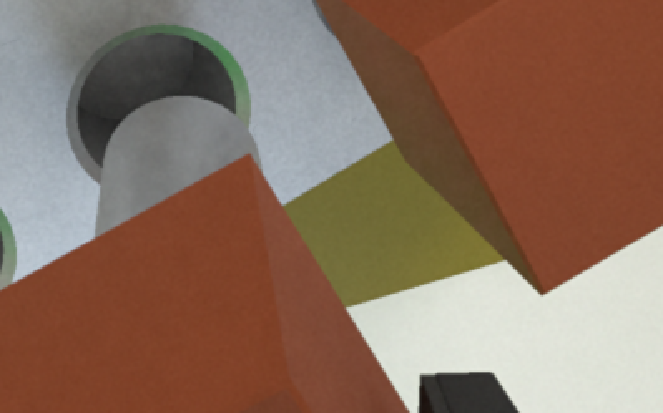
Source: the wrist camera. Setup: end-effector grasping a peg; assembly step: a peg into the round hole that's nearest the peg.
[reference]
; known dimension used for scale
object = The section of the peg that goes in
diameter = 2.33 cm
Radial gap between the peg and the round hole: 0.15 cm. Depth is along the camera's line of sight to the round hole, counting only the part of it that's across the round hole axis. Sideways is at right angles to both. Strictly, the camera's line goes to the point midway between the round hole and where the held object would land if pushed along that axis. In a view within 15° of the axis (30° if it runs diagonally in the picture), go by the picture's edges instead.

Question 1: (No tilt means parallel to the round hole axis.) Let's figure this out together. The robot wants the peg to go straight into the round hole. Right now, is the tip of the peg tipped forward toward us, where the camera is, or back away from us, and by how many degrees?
Back away from us, 5.0 degrees.
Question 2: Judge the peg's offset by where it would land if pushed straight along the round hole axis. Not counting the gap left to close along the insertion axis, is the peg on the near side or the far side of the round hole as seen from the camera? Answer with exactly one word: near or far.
far
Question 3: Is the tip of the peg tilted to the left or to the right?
The tip is tilted to the right.
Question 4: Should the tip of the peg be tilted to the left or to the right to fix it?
The tip should be tilted to the left.
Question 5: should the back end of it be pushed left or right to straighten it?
right
